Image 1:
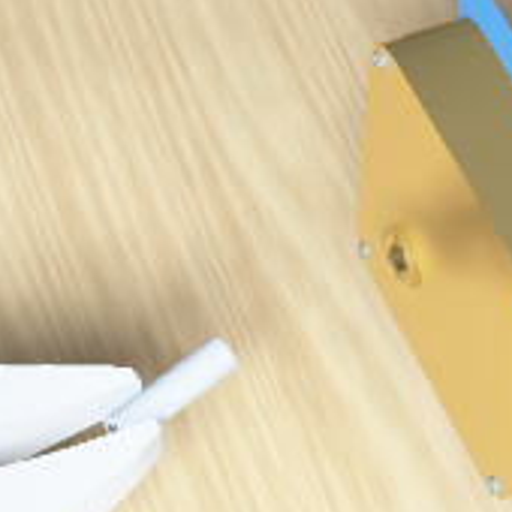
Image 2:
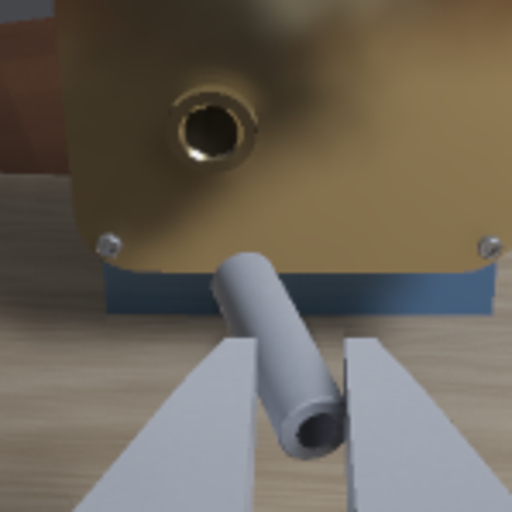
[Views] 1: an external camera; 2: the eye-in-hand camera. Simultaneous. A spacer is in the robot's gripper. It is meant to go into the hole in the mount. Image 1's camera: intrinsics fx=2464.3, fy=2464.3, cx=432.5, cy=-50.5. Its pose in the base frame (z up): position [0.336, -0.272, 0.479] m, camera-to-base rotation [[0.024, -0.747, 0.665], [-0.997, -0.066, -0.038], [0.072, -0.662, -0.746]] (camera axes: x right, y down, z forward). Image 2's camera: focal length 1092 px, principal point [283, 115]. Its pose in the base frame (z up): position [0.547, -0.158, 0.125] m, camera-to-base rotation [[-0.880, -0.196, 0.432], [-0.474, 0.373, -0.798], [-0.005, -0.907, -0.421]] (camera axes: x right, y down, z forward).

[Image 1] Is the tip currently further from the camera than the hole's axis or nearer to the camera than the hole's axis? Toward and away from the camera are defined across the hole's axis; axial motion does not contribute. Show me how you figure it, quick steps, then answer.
Image 1: tip at [223, 353], hole at [396, 259]
Image 2: tip at [243, 280], hole at [210, 133]
Let g be the gap along the axis, d the offset away from image 1's camera, and s the offset downward in image 1
s ≈ 5.9 mm
In image 1 it looks 39.3 mm out along the axis: 0.96 g + 0.29 d = 39.3
In image 2 it looks 17.0 mm out along the axis: 0.44 g + 0.84 d + 0.3 s = 17.0
Solving: g = 42.1 mm, d = -3.9 mm
Answer: Nearer
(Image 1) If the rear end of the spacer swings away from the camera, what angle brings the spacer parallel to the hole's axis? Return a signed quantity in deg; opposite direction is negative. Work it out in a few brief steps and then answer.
If it were straight, the spacer would be seen about 78° from end-on
It's seen about 70° from end-on
Its rear end leans 78 - 70 = 8° nearer to the camera, so its tip points further from the camera
Answer: 8
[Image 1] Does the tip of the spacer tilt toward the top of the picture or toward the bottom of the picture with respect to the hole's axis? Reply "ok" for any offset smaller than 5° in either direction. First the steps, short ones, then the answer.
Tip at [223, 353]
20 mm back along its center line: [146, 411]
If it were straight, that would be at [130, 387]
The difference has a component of 27.8 px toward the bottom of the picture
At about 5.08 px/mm, that's 27.8 / 5.08 = 5.5 mm
Its rear end leans asin(5.5 / 20) = 16° that way, so its tip points toward the top of the picture
Answer: Up
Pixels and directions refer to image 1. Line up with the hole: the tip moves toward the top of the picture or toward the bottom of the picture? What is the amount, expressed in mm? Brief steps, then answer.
Tip at [223, 353], hole at [396, 259]
Gap along the axis ≈ 42.2 mm
Pushed straight in, it lands at [411, 283]
Its miss has a component of 28.3 px toward the bottom of the picture
Scale that way ≈ 4.82 px/mm
Offset = 28.3 / 4.82 = 5.9 mm
Answer: Up, 5.9 mm
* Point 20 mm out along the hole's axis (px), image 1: [309, 290]
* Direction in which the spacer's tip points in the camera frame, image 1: [0.72, -0.49, 0.49]
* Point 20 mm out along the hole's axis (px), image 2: [200, 195]
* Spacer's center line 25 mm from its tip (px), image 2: [308, 412]
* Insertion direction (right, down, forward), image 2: [0.02, -0.42, 0.91]
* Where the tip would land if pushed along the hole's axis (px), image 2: [256, 130]
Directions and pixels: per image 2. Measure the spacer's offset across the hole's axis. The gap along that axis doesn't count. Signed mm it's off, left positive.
-7.0 mm
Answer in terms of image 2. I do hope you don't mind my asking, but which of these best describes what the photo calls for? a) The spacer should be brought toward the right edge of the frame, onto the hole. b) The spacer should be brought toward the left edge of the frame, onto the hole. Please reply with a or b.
b
